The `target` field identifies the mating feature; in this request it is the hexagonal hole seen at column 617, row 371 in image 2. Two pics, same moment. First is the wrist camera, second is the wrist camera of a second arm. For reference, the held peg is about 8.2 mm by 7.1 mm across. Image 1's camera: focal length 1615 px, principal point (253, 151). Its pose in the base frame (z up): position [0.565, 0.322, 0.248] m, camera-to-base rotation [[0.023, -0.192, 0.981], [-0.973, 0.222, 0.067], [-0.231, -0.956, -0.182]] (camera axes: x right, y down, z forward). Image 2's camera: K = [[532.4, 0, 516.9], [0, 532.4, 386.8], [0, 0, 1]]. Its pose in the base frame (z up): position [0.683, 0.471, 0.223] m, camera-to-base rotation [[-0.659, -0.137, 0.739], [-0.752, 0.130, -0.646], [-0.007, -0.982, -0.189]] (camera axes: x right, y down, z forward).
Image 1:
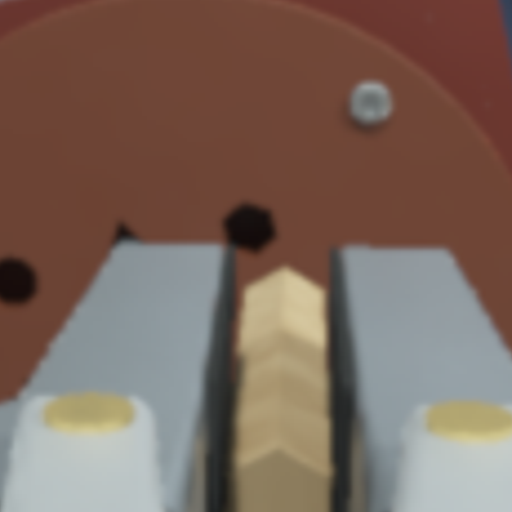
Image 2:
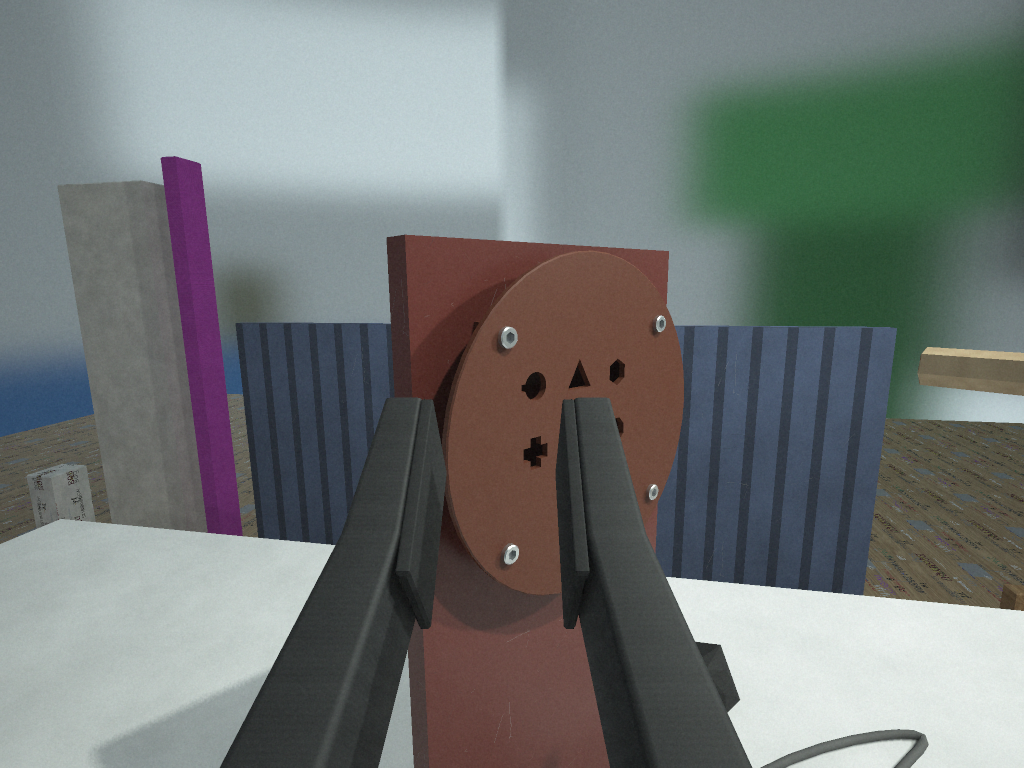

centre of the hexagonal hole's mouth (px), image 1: (249, 229)
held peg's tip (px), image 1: (283, 310)
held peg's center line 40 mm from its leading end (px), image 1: (277, 474)
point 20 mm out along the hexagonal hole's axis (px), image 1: (245, 267)
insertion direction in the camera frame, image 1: [0.02, -0.19, 0.98]
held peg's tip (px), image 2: (922, 365)
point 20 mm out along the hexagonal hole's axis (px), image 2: (673, 380)
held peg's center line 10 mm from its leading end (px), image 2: (984, 371)
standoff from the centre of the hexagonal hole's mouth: 75 mm
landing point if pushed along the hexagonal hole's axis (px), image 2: (633, 340)
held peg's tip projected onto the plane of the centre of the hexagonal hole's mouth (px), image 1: (286, 154)

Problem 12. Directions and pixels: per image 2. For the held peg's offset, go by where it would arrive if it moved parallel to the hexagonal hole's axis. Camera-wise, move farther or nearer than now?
Nearer

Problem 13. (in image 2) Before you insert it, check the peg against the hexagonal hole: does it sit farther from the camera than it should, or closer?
Farther

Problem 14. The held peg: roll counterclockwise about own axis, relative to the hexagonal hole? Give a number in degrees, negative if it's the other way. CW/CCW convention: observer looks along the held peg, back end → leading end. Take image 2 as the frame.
-14

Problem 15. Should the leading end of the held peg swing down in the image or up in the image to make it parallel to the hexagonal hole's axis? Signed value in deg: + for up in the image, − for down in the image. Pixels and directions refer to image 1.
0
